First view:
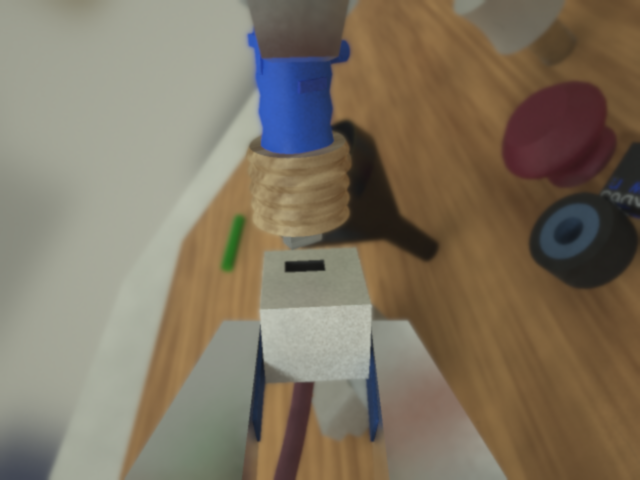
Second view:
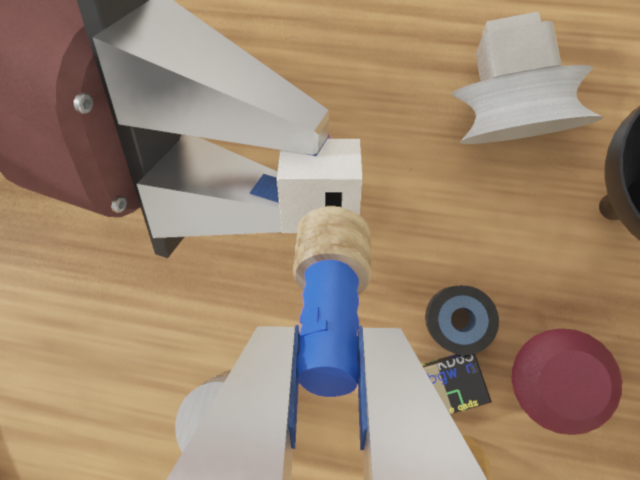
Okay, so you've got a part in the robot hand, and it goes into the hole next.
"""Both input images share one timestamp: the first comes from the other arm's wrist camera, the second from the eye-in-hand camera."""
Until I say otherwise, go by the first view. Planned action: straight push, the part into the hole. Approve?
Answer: No. Roll the part 30 deg clockwise, as seen from its rear end. Then push it straight in.
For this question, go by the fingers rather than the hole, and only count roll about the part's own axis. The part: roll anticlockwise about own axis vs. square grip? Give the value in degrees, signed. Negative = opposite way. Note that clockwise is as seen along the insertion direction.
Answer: 30
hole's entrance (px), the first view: [304, 266]
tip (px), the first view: [302, 242]
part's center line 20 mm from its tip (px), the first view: [297, 136]
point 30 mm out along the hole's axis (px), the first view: [299, 104]
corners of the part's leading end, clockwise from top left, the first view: [283, 243], [313, 233], [322, 240], [291, 250]
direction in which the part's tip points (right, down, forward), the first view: [0.03, 0.87, 0.49]
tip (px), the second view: [334, 217]
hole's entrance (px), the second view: [333, 203]
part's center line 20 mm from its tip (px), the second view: [331, 282]
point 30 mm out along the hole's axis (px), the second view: [333, 303]
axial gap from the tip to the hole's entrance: 5 mm
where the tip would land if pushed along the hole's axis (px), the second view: [334, 202]
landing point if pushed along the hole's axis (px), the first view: [303, 265]
